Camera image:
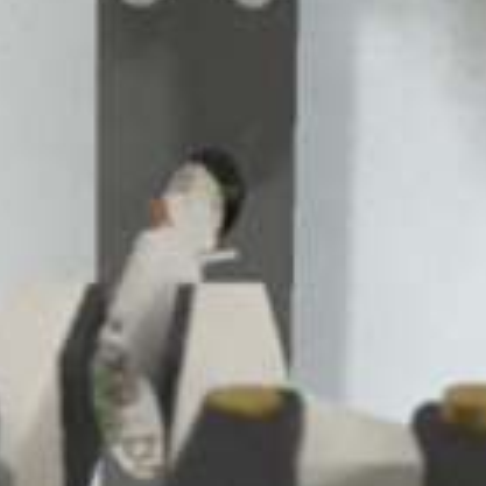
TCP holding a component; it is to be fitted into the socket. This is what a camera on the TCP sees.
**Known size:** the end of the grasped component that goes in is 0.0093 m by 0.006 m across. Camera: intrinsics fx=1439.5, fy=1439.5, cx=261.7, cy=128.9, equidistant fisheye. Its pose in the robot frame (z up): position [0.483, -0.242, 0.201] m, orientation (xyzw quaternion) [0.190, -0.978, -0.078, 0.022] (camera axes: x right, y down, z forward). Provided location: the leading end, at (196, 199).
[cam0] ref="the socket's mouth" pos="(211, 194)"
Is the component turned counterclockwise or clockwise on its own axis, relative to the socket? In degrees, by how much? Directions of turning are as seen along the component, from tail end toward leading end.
13.0° counterclockwise
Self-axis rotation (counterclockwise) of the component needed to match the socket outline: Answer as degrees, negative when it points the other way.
-13.0
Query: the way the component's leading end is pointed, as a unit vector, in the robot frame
[-0.02, -0.16, -0.99]
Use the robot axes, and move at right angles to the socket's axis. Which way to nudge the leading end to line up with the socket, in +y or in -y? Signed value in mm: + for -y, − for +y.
0.7
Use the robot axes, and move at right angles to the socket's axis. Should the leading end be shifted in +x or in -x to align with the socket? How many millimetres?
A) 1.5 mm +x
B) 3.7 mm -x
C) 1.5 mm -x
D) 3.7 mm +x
C
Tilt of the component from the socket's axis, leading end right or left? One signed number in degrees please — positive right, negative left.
4.8
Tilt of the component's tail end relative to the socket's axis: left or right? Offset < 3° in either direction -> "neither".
left
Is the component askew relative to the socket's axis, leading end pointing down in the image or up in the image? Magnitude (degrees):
8.2° up
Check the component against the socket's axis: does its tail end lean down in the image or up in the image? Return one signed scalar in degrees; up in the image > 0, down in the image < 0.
-8.2
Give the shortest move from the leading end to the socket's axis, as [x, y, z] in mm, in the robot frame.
[-1.5, -0.7, 0.0]
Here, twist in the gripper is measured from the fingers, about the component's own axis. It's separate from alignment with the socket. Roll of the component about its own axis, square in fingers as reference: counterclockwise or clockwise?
counterclockwise
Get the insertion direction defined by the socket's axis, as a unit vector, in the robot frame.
[0.00, 0.00, -1.00]
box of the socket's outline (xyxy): [182, 152, 240, 236]
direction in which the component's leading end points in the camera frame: [0.07, -0.30, 0.95]
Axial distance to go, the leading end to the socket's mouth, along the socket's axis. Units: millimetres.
Unclear from nearly end-on: about 0 to 5 mm. A look from the side would help.
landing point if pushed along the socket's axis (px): (197, 195)
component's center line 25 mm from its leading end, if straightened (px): (189, 250)
